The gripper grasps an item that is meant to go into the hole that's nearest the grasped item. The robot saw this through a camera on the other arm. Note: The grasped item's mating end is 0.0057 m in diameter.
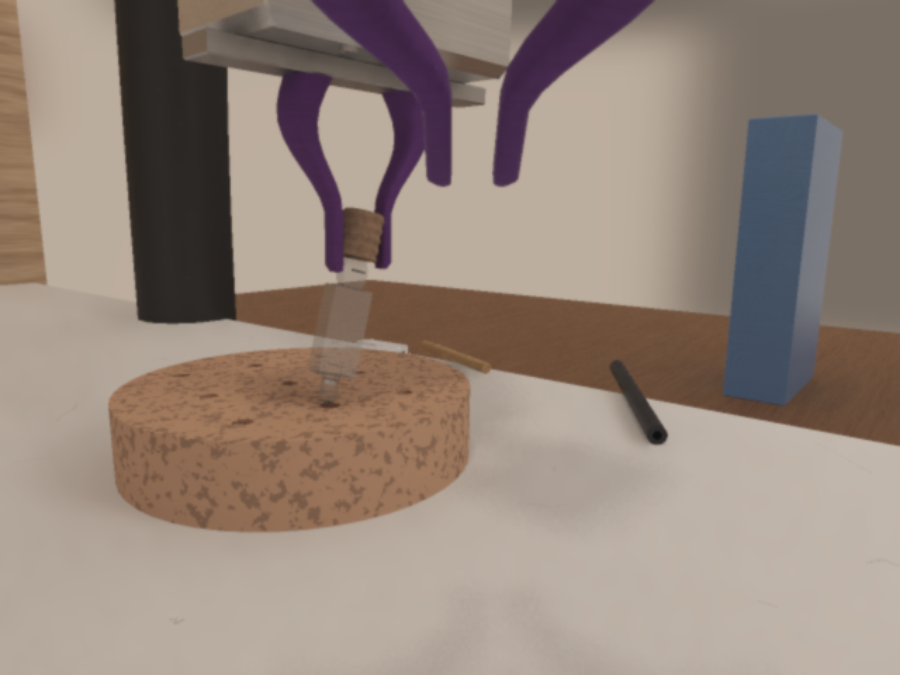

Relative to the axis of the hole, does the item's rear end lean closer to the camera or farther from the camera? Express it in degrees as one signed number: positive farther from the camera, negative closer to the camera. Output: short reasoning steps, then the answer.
If it were straight, the item would be seen about 74° from end-on
It's seen about 83° from end-on
Its rear end leans 83 - 74 = 9° farther from the camera, so its bottom points closer to the camera
=> 9

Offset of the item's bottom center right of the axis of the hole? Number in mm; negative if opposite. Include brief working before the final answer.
Bottom at x=326, y=401, hole at x=330, y=405
Gap along the axis ≈ 0.9 mm
Pushed straight in, it lands at x=326, y=403
Its miss has a component of 3.7 px left
Scale that way ≈ 3.24 px/mm
Offset = 3.7 / 3.24 = 1.1 mm
=> -1.1
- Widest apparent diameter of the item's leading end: 18 px
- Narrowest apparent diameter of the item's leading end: 2 px
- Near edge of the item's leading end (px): x=326, y=402
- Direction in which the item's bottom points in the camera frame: [-0.20, 0.98, -0.01]
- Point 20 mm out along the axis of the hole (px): x=328, y=342
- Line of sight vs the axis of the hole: 73°
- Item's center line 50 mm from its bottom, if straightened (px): x=321, y=240
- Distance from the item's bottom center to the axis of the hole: 2.3 mm
